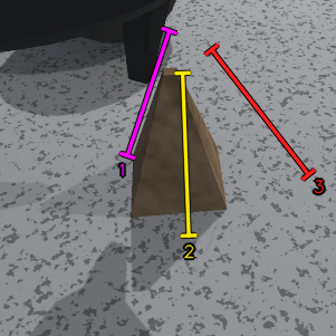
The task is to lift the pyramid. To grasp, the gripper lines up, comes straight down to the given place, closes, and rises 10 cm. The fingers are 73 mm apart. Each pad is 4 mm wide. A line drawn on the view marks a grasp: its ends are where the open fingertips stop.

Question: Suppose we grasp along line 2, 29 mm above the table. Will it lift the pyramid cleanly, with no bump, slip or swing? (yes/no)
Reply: yes
